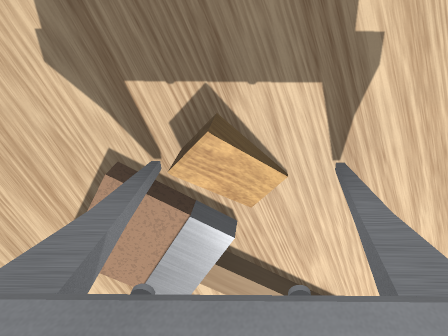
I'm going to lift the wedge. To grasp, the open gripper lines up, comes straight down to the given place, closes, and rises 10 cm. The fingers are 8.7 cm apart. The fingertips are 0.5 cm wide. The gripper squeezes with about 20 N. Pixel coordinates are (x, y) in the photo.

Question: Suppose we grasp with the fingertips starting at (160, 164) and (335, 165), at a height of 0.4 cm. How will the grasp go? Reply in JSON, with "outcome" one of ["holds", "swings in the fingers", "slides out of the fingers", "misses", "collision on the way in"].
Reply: {"outcome": "holds"}
